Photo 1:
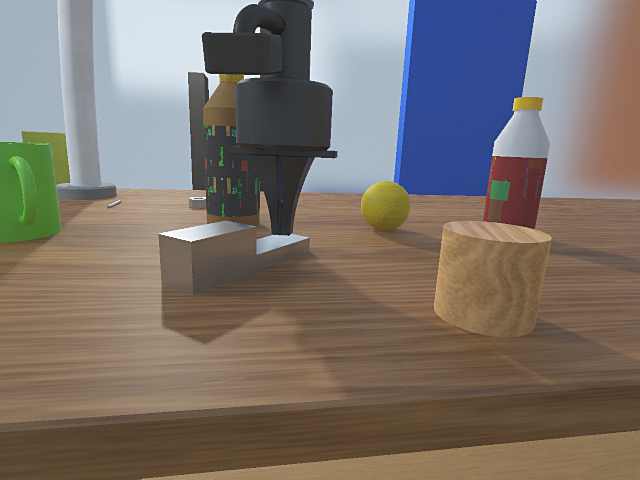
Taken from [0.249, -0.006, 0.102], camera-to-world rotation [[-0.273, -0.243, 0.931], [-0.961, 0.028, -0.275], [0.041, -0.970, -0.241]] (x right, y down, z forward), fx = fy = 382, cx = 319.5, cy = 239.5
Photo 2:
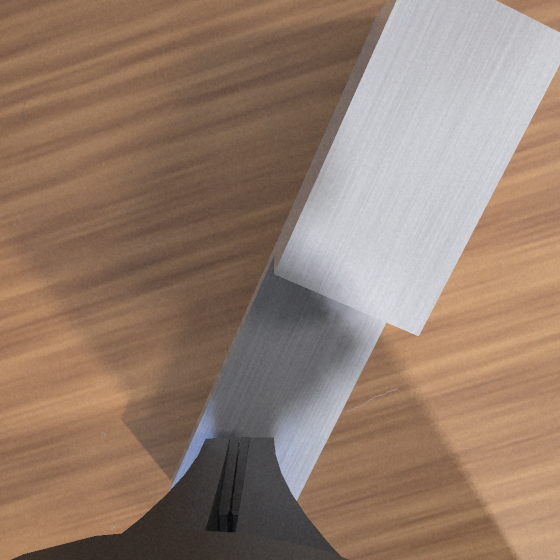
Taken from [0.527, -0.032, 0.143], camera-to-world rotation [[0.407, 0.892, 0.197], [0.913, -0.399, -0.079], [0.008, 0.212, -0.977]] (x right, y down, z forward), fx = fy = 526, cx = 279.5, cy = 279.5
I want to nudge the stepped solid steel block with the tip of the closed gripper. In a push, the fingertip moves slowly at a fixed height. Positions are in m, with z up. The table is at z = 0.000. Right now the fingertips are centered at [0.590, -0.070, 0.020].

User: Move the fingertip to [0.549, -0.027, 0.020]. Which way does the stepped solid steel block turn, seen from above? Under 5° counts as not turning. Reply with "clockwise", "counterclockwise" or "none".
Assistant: none

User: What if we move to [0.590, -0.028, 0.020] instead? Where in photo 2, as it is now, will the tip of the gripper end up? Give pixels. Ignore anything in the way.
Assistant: [392, 395]
